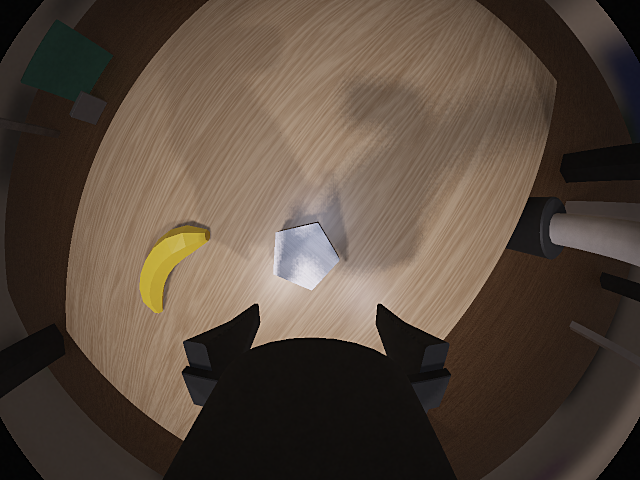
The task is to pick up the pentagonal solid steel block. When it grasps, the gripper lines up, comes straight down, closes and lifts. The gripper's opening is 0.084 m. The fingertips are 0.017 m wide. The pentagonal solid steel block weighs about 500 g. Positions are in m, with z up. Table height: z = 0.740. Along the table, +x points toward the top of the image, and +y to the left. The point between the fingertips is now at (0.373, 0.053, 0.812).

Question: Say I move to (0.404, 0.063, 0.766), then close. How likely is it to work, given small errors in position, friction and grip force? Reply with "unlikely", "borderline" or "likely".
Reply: borderline

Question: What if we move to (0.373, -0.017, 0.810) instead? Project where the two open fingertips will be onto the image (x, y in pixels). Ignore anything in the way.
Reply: (356, 314) and (456, 305)

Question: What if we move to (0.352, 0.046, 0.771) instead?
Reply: (280, 315) and (371, 315)

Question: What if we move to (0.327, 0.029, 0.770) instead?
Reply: (299, 338) and (386, 335)

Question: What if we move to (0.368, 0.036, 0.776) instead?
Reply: (289, 302) and (385, 300)

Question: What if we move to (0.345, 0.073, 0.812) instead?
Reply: (238, 342) and (346, 346)

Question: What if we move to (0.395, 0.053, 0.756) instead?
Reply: (273, 266) and (363, 266)

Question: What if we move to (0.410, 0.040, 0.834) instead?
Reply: (266, 273) and (409, 272)

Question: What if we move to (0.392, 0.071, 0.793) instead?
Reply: (242, 280) and (349, 281)
